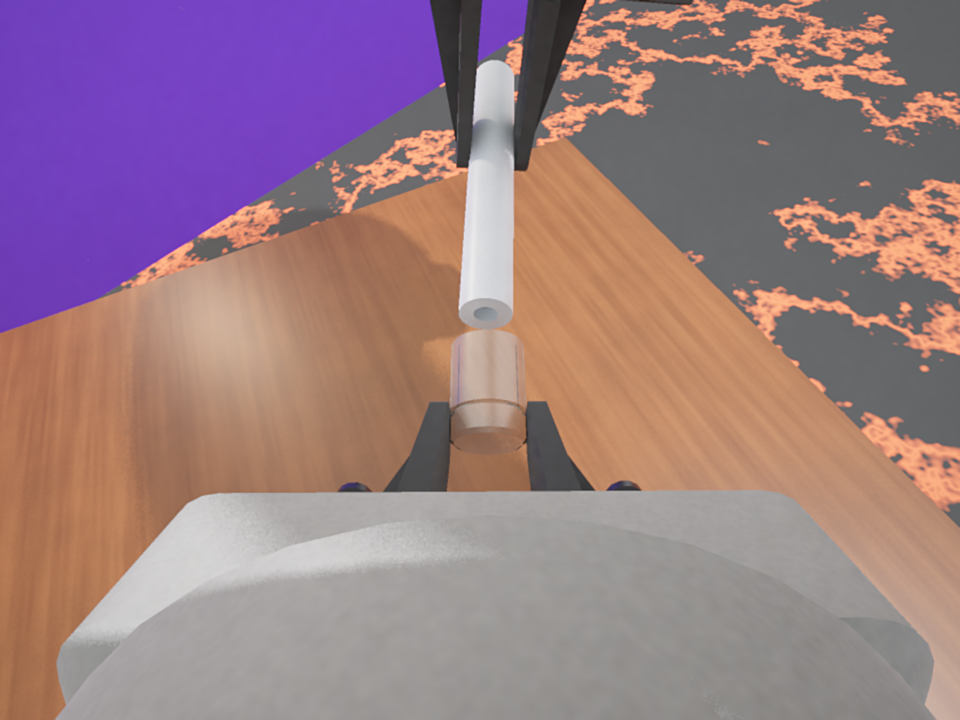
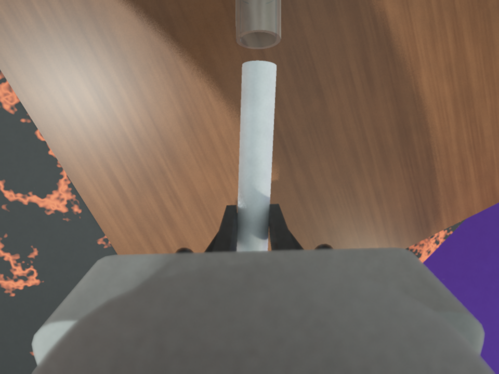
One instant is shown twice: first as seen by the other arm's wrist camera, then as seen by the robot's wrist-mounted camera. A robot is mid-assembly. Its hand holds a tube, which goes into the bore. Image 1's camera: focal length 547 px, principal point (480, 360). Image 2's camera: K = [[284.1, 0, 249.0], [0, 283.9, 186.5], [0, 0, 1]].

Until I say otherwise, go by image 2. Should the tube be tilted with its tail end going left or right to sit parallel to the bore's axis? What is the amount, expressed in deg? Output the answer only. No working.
Right, 3°
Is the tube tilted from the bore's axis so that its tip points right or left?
Right
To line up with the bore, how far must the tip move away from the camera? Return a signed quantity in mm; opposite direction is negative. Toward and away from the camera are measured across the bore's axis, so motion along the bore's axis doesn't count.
-0.1
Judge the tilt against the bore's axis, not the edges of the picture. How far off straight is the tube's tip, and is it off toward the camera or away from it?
3°, toward the camera
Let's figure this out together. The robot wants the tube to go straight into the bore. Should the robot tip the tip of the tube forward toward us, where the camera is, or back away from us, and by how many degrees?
Back away from us, 3 degrees.
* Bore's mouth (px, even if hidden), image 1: (487, 347)
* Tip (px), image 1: (485, 314)
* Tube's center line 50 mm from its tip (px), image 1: (490, 175)
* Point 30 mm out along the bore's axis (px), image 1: (486, 248)
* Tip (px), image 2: (259, 65)
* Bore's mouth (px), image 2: (258, 40)
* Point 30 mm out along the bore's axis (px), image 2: (258, 119)
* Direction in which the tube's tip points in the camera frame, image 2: [0.04, -0.99, -0.14]
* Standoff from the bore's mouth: 9.5 mm
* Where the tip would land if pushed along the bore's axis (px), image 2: (259, 40)
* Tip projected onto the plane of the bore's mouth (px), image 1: (485, 348)
